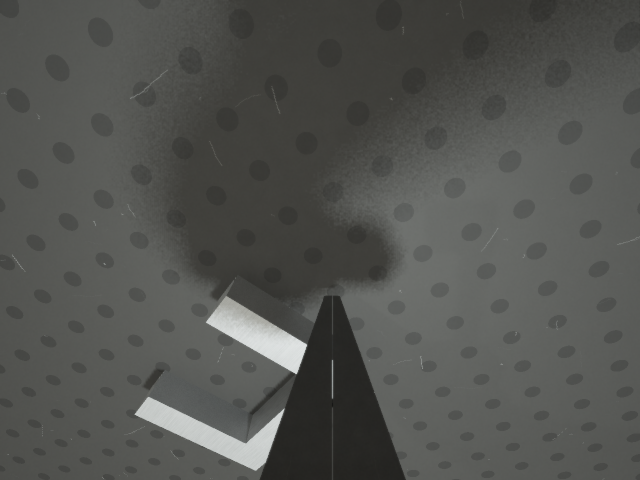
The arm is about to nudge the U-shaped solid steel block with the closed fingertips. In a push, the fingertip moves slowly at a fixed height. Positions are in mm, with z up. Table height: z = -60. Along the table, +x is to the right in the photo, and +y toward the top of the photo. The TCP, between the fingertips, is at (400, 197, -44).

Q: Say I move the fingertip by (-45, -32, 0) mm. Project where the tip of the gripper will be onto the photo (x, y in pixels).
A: (264, 338)

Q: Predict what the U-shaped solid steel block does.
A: It slides, and turns counterclockwise by about 10° (seen from above).
